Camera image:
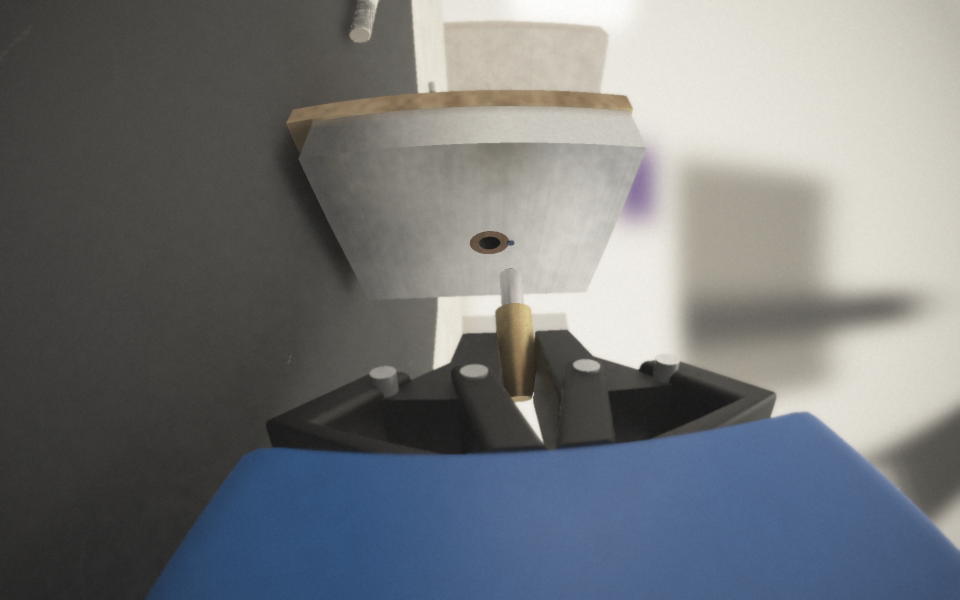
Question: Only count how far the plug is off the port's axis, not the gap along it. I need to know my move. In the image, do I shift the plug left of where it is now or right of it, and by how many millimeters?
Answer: Left of it, 5 mm

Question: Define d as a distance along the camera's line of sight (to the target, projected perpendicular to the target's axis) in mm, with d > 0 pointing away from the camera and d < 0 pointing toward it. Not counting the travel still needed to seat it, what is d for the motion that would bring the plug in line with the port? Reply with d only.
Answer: 3
